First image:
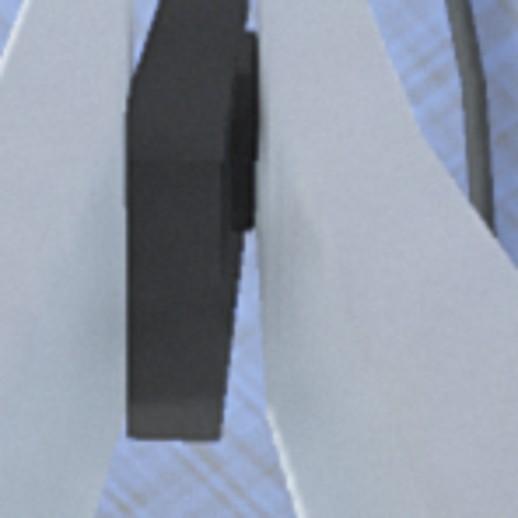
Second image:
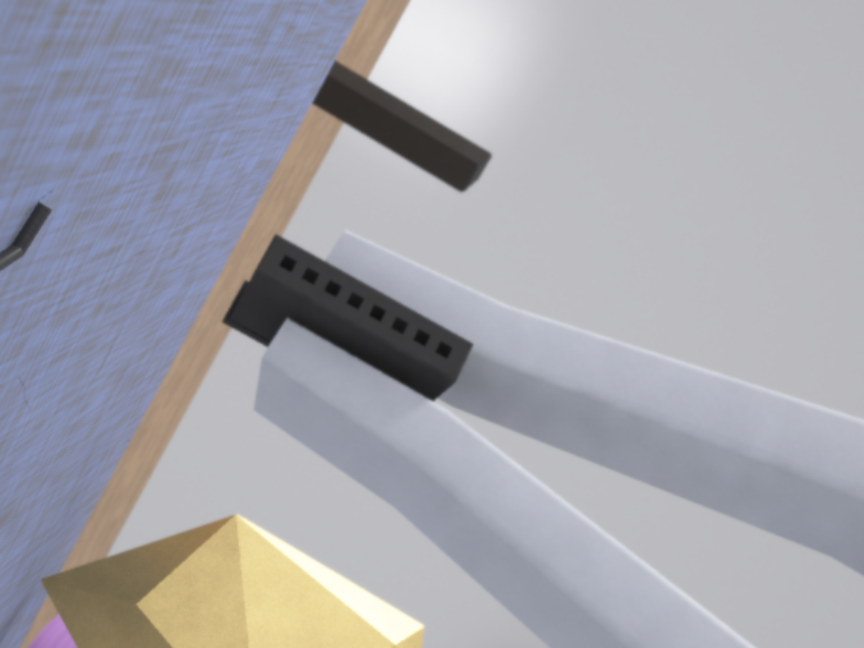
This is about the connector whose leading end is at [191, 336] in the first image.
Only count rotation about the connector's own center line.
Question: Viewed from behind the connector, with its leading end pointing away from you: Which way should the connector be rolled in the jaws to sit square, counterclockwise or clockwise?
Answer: counterclockwise
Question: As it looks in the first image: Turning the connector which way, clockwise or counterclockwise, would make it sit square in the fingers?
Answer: counterclockwise
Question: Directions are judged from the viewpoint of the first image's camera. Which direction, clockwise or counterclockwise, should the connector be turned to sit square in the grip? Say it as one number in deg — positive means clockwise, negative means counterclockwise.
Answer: -4
